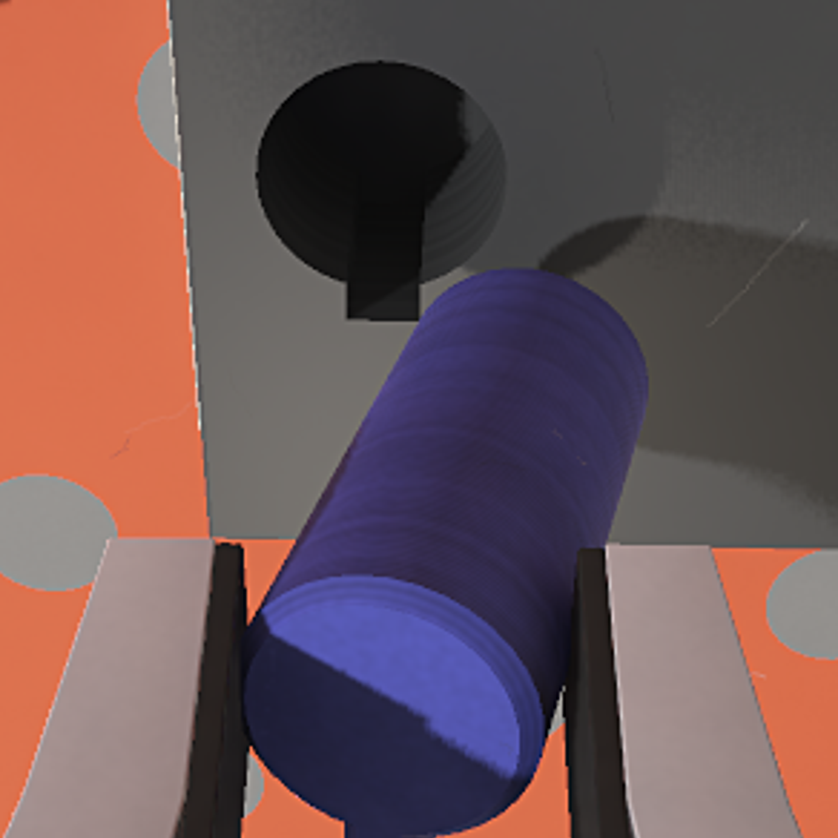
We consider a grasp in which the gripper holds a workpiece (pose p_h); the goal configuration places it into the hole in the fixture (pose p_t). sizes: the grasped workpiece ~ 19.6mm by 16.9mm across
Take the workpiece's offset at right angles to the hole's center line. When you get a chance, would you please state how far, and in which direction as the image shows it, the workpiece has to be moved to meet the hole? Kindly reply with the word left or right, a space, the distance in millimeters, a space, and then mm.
left 10.8 mm
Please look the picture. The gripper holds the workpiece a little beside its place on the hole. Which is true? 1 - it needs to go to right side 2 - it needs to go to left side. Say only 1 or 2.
2
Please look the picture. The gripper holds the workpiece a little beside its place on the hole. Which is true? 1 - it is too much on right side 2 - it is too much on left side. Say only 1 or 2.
1
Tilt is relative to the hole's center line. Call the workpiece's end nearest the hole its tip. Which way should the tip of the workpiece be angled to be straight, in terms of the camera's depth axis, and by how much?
Toward the camera, 4°
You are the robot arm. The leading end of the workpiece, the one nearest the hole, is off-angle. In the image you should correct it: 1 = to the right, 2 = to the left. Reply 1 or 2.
2
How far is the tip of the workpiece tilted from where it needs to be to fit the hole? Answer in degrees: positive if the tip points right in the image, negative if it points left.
+12°
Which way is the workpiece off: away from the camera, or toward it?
away
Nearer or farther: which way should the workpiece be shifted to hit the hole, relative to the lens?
Nearer
